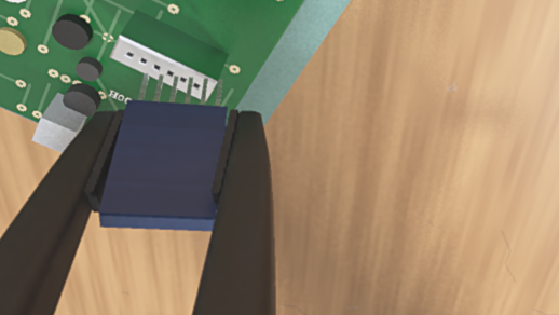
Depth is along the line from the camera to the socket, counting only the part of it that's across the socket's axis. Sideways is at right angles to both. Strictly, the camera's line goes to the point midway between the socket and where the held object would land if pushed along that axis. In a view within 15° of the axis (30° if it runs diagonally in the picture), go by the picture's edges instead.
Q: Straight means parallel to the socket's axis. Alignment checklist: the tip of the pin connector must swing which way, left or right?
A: right
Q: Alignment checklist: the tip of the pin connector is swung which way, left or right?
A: left
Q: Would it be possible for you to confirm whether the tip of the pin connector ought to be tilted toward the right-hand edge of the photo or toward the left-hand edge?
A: It ought to be tilted toward the right-hand edge.
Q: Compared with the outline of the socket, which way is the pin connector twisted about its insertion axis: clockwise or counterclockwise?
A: It's twisted counterclockwise.
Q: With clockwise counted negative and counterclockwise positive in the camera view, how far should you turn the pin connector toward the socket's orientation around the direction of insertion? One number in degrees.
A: -20°
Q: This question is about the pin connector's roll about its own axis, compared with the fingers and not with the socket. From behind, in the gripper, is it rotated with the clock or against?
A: with
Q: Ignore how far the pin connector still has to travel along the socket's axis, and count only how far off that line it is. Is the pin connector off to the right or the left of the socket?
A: It's off to the right.
